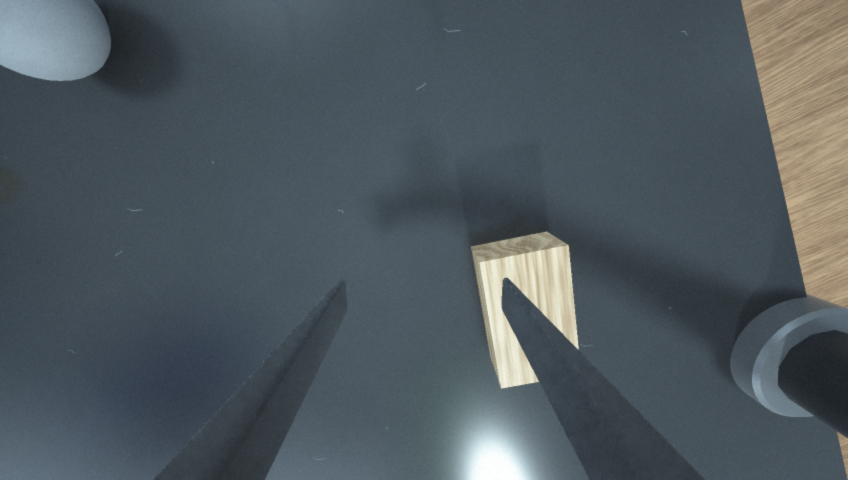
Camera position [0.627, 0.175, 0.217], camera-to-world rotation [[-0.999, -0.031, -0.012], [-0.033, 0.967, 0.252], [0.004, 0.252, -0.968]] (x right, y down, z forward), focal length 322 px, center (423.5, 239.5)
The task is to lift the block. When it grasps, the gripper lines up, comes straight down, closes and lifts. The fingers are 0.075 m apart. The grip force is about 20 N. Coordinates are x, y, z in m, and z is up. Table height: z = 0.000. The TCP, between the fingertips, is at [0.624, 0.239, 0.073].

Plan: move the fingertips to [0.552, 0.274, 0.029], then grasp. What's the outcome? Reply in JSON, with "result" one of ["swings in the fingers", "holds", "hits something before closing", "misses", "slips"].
{"result": "holds"}
